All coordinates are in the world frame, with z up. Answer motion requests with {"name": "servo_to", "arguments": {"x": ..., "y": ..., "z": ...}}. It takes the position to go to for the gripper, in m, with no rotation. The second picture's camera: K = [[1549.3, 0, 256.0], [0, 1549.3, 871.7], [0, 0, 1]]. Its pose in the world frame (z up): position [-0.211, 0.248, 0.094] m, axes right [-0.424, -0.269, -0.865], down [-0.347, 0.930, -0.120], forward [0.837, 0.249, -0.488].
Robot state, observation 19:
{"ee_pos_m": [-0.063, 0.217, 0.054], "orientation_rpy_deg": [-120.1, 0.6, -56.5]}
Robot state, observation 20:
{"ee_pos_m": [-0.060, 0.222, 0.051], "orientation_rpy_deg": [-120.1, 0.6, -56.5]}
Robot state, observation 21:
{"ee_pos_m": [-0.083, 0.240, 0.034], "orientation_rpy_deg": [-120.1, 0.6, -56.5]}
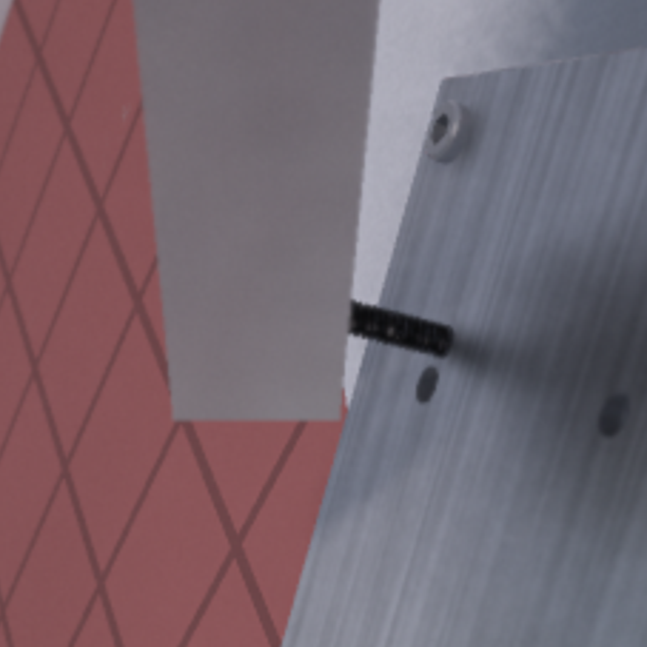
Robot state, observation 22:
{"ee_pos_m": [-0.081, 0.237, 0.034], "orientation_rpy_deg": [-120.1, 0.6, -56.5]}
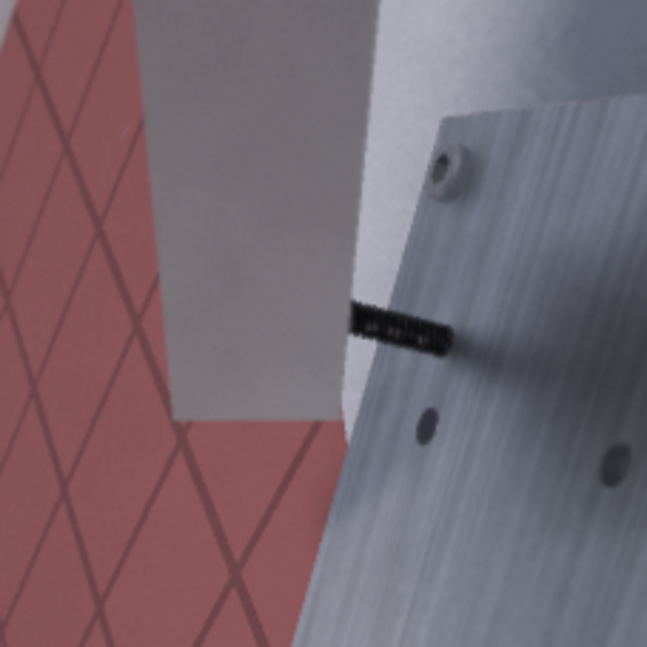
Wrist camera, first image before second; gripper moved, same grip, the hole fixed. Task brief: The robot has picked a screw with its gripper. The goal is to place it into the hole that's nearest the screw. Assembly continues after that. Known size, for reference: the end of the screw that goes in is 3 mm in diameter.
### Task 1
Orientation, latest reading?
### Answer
[-120.1, 0.6, -56.5]
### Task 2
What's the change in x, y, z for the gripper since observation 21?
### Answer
[0.002, -0.003, 0.000]
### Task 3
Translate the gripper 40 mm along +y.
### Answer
{"name": "servo_to", "arguments": {"x": -0.081, "y": 0.277, "z": 0.034}}
